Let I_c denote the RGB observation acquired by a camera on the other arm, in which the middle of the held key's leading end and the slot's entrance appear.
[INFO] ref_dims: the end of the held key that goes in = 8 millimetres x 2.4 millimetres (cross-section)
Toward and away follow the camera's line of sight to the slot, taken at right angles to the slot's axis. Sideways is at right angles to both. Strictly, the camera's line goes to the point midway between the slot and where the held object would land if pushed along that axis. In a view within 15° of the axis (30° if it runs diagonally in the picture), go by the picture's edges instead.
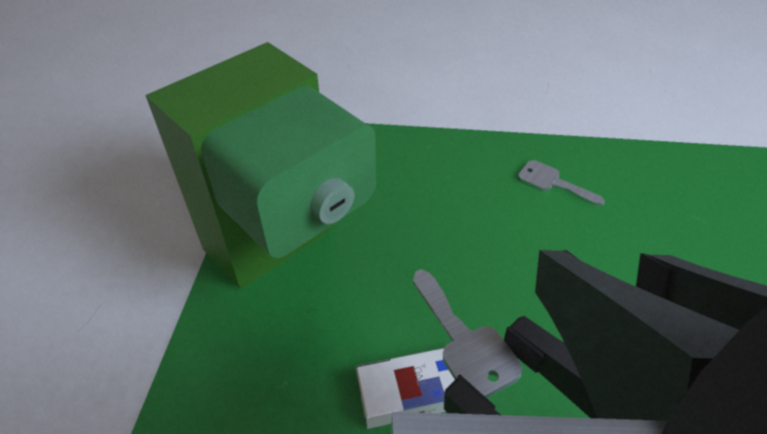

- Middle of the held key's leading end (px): (418, 272)
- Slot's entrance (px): (337, 204)
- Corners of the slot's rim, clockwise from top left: (329, 207), (344, 197), (345, 202), (330, 212)
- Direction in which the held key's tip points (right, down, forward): [-0.45, -0.64, 0.62]
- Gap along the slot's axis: 48 mm
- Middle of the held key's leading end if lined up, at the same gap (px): (418, 270)
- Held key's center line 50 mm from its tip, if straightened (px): (524, 358)
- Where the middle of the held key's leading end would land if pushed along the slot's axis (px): (337, 206)

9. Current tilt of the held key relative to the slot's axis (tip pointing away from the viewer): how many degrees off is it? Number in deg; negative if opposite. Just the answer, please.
8

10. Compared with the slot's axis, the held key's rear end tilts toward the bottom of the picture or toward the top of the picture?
Down

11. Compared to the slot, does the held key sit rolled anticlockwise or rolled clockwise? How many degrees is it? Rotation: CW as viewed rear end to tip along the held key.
Anticlockwise, 3°

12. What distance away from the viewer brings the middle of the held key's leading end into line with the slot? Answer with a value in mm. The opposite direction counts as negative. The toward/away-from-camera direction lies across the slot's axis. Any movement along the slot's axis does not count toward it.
-1
